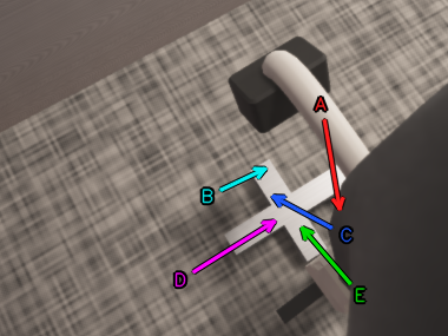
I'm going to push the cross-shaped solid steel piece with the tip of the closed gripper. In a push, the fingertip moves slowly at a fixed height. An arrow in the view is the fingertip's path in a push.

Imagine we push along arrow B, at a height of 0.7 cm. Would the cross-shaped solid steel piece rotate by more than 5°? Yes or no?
Yes
